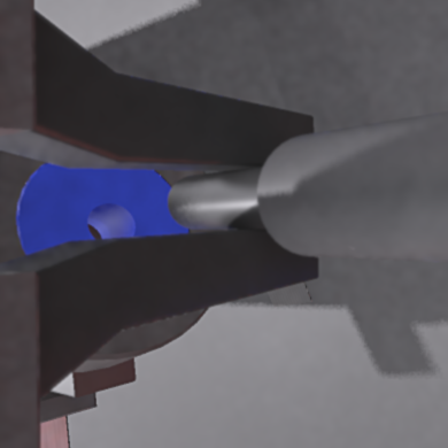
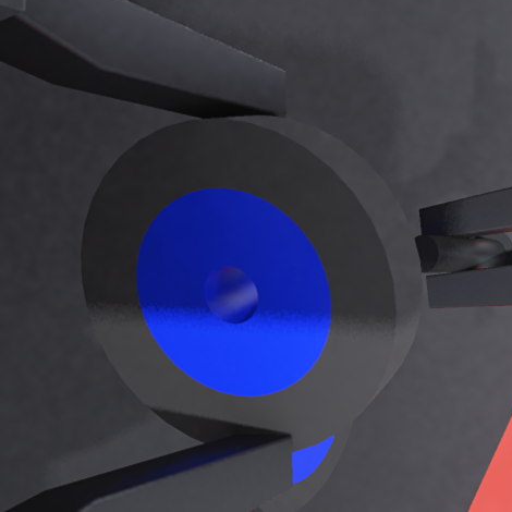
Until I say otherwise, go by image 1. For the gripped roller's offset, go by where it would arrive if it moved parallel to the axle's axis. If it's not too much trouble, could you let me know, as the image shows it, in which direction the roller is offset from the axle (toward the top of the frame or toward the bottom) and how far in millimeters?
Toward the bottom of the frame, 3.2 mm
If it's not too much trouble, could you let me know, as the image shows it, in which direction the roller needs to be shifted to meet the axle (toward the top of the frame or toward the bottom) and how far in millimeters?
Toward the top of the frame, 3.2 mm
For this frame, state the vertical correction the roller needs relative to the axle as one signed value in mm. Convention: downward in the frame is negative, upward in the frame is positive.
+3.2 mm
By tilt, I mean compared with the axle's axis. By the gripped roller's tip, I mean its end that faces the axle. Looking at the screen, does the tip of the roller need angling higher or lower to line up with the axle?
Lower
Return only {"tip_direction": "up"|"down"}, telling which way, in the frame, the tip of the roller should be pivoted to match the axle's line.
{"tip_direction": "down"}
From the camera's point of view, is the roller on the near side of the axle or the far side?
The far side.
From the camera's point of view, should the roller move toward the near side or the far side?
Toward the near side.
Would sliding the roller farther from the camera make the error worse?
Yes
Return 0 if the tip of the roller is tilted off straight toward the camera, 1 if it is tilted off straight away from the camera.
1
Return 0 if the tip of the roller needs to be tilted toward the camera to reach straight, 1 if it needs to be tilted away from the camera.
0
